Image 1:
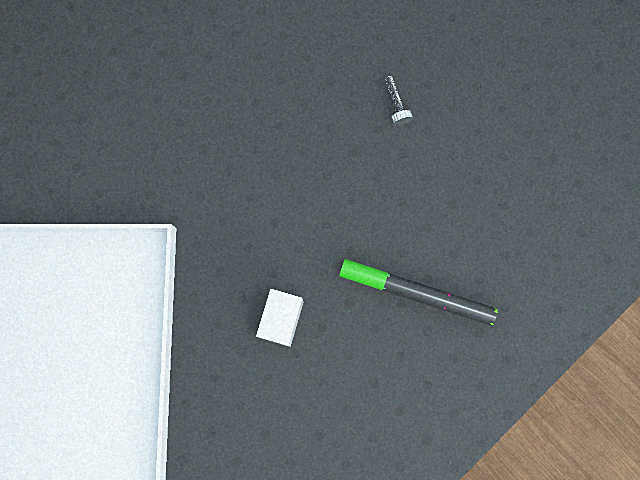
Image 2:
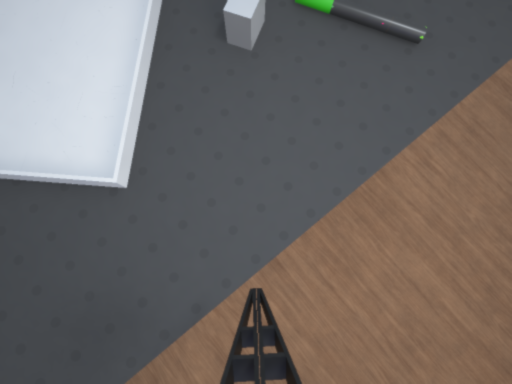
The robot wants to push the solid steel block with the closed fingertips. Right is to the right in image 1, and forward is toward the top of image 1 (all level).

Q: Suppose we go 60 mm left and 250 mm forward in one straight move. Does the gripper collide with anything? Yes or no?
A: No
